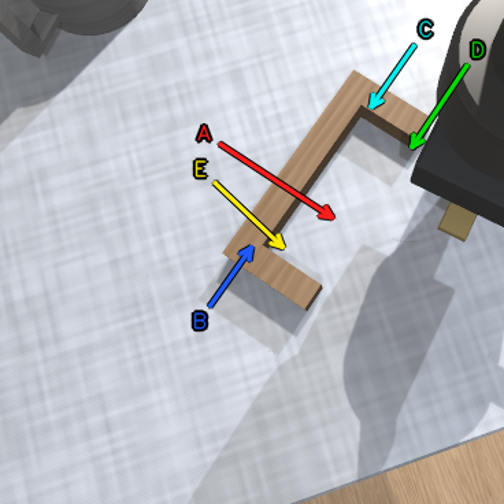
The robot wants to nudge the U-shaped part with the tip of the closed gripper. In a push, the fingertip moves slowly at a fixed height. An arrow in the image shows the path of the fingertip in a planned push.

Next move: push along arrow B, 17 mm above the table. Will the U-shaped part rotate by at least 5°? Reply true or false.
false
